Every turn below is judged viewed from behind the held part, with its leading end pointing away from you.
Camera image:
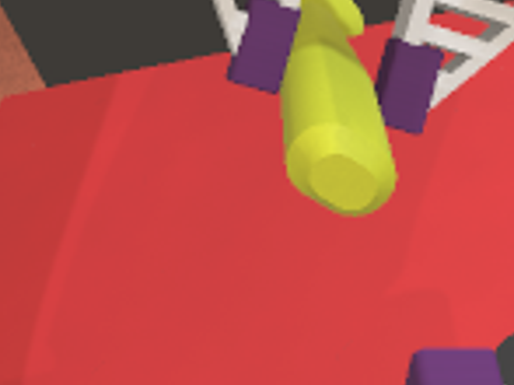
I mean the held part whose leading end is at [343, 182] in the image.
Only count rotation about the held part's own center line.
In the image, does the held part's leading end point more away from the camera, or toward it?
Toward
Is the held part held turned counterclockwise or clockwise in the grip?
Counterclockwise
